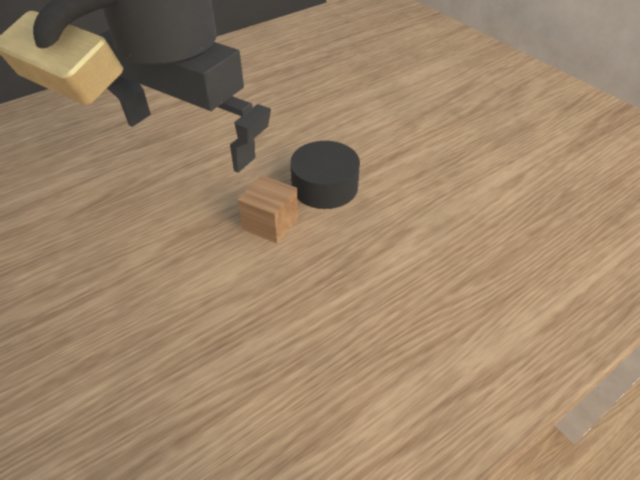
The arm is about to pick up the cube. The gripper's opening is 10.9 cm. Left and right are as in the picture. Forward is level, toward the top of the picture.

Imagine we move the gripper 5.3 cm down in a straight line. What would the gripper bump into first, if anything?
The cube
